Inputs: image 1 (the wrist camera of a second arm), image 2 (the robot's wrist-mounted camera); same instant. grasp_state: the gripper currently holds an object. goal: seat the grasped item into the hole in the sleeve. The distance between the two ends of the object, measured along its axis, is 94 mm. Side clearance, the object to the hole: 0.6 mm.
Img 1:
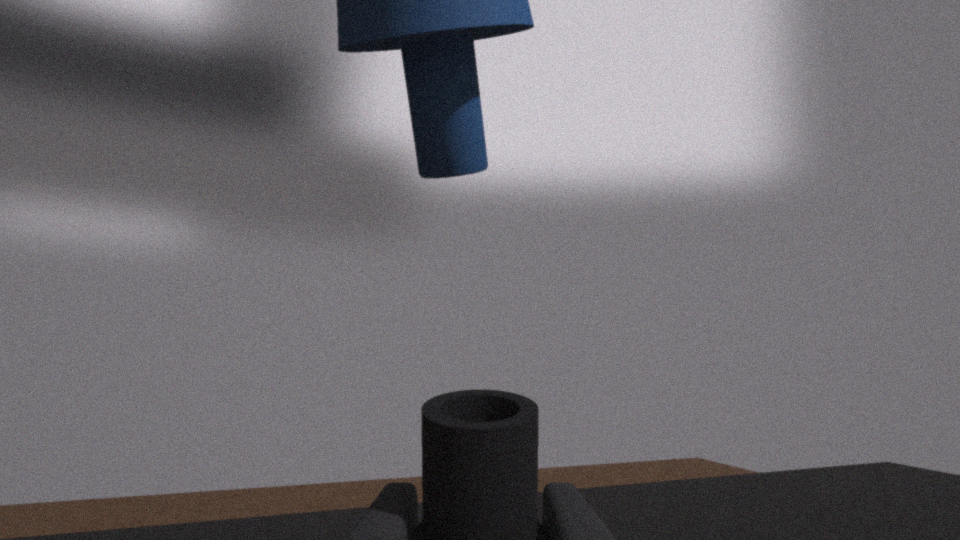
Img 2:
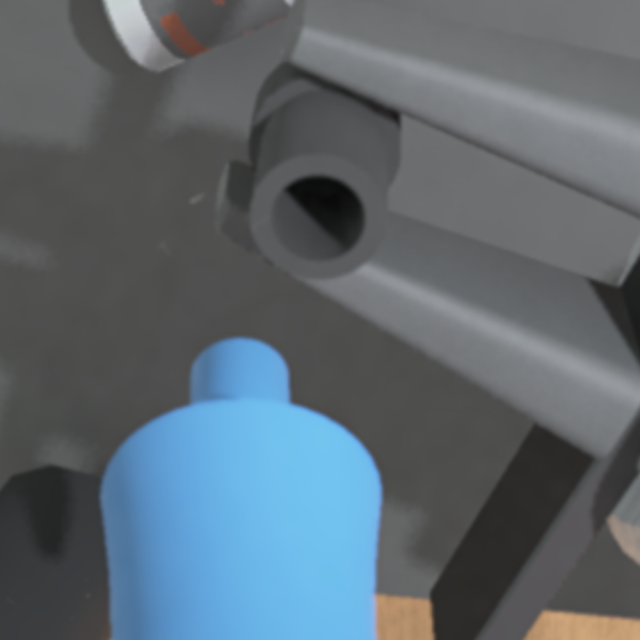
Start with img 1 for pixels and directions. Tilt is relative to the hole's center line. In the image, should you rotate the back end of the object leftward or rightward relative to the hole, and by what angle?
Rightward, 7°
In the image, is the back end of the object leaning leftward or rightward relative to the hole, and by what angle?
Leftward, 7°
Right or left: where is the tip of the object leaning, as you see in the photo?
right
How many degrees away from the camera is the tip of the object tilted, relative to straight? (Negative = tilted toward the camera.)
8°
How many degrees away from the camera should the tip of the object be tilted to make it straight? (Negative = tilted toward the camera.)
-8°
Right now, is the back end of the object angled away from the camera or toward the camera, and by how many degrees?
Toward the camera, 8 degrees
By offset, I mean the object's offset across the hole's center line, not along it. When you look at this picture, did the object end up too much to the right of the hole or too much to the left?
left
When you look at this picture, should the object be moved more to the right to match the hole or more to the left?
right
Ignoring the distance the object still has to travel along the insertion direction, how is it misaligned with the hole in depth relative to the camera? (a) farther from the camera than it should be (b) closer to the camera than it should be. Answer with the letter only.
a
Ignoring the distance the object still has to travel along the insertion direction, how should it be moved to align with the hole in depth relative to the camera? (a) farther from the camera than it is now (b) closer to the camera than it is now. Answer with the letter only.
b
